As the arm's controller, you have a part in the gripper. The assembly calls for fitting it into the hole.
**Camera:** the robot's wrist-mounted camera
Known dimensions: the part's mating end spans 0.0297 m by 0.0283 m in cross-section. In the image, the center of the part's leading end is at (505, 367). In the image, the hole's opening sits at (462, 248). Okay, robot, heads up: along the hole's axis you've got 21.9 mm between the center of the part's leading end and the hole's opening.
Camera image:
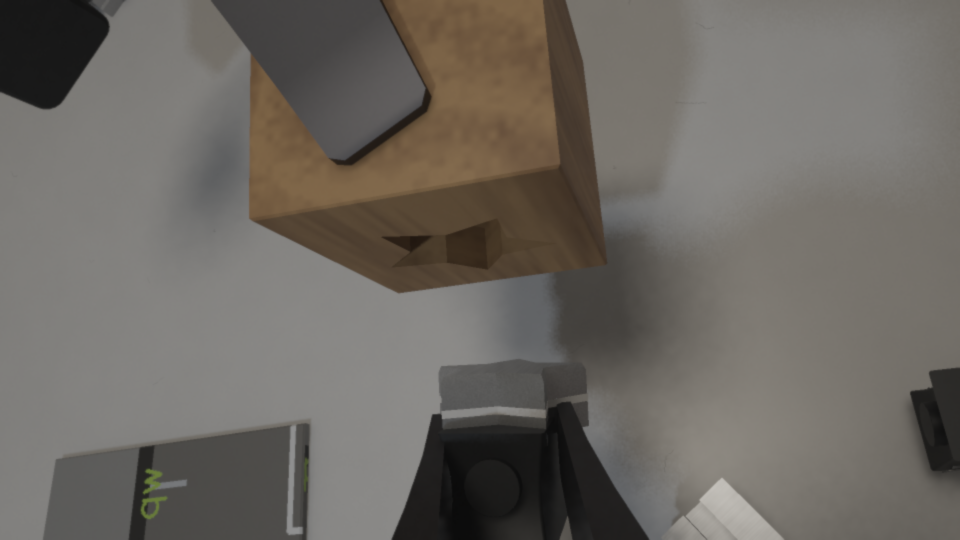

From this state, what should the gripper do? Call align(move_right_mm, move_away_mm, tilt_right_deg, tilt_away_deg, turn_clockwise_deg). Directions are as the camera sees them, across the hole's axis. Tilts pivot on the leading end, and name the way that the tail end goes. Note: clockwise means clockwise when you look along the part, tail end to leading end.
align(-6.4, -7.4, 1, -13, -2)

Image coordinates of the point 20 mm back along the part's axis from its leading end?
(510, 472)

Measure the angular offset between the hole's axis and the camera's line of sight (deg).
74

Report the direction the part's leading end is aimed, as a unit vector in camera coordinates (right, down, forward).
[-0.05, -1.00, 0.03]

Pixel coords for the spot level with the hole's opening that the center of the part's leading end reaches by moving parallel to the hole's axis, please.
(496, 256)

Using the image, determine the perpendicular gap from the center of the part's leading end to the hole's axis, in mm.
10

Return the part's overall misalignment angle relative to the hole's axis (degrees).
13
